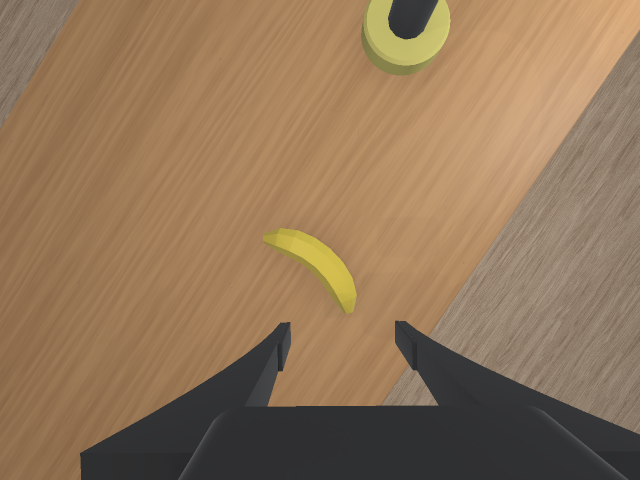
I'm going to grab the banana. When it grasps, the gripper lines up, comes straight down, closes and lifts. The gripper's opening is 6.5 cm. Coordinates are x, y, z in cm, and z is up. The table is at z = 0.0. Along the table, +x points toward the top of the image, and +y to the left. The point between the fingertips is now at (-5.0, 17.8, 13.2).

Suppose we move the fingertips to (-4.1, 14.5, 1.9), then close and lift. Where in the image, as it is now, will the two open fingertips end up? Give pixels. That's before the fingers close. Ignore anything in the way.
(336, 284) and (398, 283)

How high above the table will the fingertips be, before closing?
1.9 cm

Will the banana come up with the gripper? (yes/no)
no
